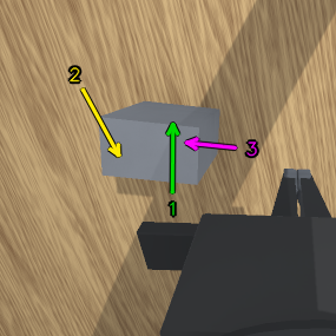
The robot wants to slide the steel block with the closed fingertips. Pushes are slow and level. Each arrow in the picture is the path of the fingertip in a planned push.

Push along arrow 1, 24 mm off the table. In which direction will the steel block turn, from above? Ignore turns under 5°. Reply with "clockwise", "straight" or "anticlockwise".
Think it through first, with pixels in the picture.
The push goes from (172, 192) to (172, 124).
In the picture, it goes mostly up.
The center of mass is at (168, 138). Projected to the push's height, it's at (172, 134).
The push's line passes through the center of mass.
Pushing up, through the center of mass, slides it with almost no turn.
Answer: straight
